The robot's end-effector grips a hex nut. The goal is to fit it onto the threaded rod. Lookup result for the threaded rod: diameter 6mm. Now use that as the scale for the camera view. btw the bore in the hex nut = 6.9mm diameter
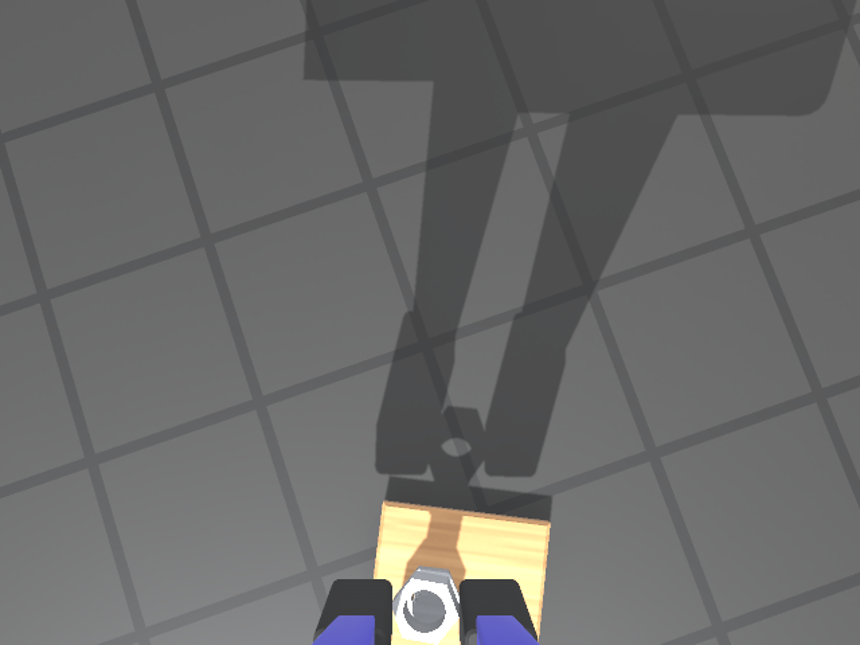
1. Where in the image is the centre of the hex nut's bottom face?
[427, 601]

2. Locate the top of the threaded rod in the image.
[429, 610]

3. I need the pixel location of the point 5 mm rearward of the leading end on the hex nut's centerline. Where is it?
[424, 611]

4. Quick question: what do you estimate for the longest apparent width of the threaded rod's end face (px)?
36

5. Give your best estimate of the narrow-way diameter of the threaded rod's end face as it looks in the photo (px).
34

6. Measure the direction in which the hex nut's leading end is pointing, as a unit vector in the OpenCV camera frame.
[0.10, 0.01, 1.00]

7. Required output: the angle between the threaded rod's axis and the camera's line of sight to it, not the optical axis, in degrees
10

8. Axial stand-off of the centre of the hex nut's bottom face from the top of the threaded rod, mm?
Hard to tell from nearly end-on: roughly 0 to 10 mm. A look from the side would settle it.

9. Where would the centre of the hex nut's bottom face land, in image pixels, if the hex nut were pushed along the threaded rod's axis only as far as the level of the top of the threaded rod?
[427, 600]

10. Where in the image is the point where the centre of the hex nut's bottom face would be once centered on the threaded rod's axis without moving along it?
[429, 611]

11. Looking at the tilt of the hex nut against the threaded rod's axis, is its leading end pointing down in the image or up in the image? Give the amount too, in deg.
7° up

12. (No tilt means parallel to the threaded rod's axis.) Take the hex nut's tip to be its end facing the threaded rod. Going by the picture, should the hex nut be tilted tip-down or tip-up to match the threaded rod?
tip-down

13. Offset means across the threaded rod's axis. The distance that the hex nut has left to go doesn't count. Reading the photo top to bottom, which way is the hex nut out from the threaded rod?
Toward the top

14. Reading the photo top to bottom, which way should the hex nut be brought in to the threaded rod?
Toward the bottom

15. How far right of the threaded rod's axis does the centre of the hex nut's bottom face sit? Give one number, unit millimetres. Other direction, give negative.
0

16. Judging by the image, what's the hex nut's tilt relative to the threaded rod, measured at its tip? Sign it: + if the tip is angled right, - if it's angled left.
5°

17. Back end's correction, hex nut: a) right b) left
a

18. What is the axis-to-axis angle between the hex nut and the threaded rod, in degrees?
9
